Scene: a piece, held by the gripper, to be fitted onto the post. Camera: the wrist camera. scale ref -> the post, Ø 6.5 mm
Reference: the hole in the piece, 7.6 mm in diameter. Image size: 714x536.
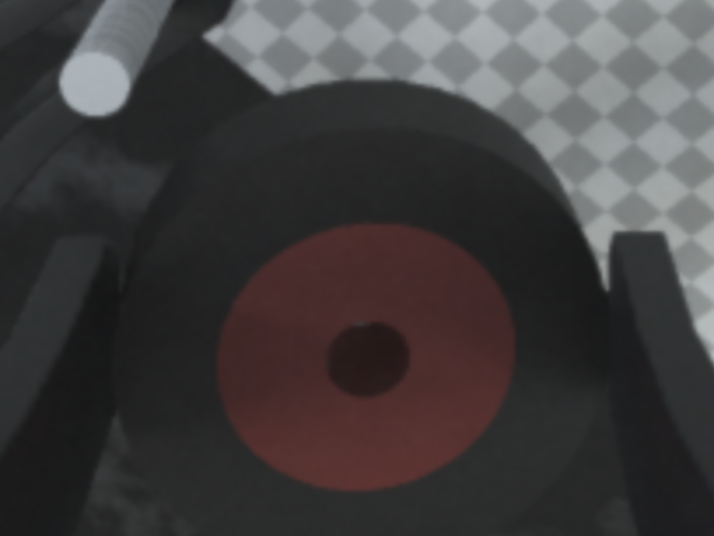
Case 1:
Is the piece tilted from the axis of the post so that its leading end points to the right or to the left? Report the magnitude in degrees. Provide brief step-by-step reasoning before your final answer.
Leading end at [359, 290]
10 mm back along its center line: [366, 346]
If it were straight, that would be at [354, 348]
The difference has a component of 10.8 px to the right
At about 10.95 px/mm, that's 10.8 / 10.95 = 1.0 mm
Its rear end leans asin(1.0 / 10) = 6° that way, so its leading end points to the left
Answer: 6° left

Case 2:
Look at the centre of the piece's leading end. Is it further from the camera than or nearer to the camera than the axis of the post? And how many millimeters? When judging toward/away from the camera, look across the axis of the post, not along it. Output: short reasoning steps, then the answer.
Leading end at [359, 290], post at [94, 84]
Gap along the axis ≈ 2.5 mm
Pushed straight on, it lands at [360, 277]
Its miss has a component of 122.9 px further from the camera
Scale that way ≈ 9.46 px/mm
Offset = 122.9 / 9.46 = 13.0 mm
Answer: 13.0 mm further

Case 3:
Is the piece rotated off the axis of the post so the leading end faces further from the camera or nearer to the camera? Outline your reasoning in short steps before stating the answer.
Leading end at [359, 290]
10 mm back along its center line: [366, 346]
If it were straight, that would be at [354, 348]
The difference has a component of 4.5 px nearer to the camera
At about 9.87 px/mm, that's 4.5 / 9.87 = 0.5 mm
Its rear end leans asin(0.5 / 10) = 3° that way, so its leading end points further from the camera
Answer: Further

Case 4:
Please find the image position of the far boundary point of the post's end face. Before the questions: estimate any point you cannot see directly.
[87, 114]

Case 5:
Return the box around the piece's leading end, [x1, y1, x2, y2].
[125, 76, 583, 489]

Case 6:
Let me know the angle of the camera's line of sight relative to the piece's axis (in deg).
30

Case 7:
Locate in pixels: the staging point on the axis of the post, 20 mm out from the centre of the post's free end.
[41, 180]
